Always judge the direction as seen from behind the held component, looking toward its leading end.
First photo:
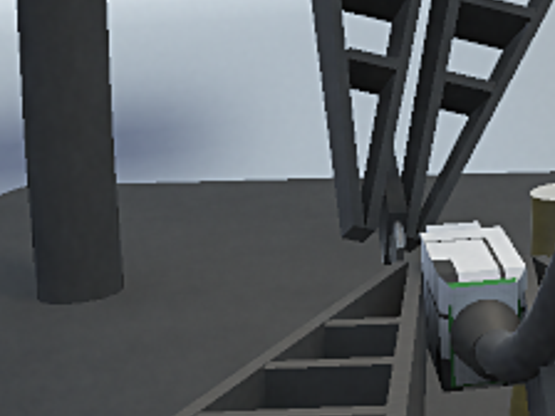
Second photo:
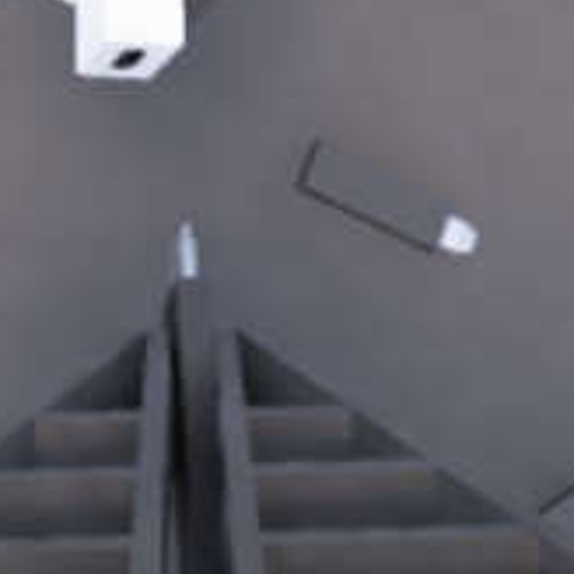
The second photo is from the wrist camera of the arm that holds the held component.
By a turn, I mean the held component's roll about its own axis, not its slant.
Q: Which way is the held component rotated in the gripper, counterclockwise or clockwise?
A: Clockwise
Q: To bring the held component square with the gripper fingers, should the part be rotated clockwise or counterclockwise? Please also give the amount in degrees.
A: Counterclockwise, 10°
